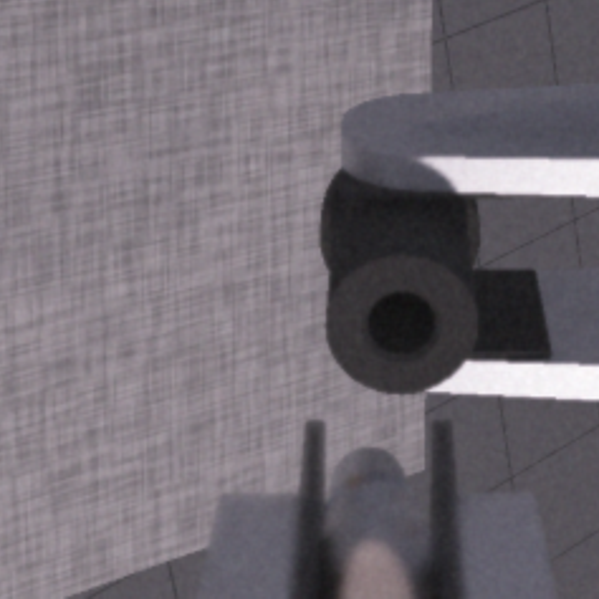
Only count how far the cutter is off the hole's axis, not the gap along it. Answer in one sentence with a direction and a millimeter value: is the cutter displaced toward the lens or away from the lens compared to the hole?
It is displaced 1.7 mm away from the lens.
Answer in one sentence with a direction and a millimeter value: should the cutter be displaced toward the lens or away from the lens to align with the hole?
It should be displaced 1.7 mm toward the lens.
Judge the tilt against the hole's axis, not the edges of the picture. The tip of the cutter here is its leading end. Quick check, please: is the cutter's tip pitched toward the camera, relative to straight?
No
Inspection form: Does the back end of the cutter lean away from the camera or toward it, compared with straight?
The back end leans 31° toward the camera.
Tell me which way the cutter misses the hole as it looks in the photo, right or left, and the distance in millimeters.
Left, 3.2 millimeters
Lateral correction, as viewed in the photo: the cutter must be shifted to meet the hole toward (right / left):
Right
